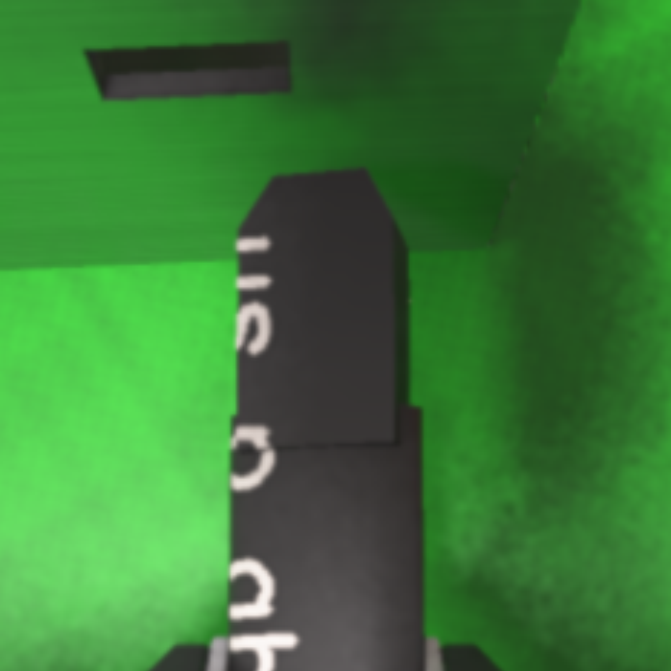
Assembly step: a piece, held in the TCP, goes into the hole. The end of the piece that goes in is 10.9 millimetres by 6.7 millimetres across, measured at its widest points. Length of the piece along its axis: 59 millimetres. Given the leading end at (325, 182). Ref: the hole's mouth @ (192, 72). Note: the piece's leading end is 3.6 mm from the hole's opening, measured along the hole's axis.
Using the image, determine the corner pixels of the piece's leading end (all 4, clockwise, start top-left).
(272, 175), (365, 167), (376, 189), (286, 197)
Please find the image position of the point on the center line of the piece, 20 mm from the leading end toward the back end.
(325, 458)
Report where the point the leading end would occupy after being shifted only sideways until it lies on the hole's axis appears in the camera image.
(194, 127)
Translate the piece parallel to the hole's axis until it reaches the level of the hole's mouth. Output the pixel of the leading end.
(323, 133)
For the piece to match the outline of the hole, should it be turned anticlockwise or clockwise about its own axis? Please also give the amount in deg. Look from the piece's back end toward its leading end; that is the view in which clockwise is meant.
Clockwise, 12°
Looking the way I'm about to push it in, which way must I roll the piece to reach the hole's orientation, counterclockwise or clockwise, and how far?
Clockwise, 12°.
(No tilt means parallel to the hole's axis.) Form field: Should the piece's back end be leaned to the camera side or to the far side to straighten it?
The back end should be leaned 4° to the far side.
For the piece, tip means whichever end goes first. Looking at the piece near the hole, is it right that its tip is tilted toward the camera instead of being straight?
No
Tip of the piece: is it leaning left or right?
Right.
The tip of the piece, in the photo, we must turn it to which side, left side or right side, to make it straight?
left
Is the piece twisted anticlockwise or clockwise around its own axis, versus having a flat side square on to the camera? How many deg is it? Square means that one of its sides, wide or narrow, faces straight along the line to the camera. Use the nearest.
Anticlockwise, 12°
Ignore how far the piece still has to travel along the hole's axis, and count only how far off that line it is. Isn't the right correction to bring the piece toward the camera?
Yes
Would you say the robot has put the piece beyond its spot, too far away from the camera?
Yes
